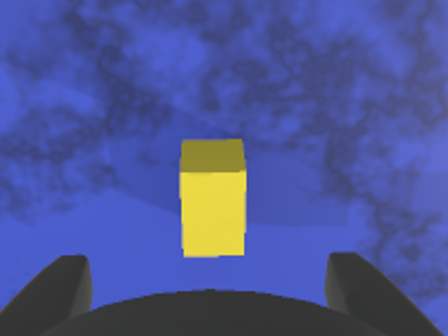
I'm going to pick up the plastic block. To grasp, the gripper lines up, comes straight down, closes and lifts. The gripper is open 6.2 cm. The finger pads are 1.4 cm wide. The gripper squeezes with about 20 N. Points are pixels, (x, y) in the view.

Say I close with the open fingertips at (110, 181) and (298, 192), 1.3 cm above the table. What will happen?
It's held firmly, and lifts cleanly.
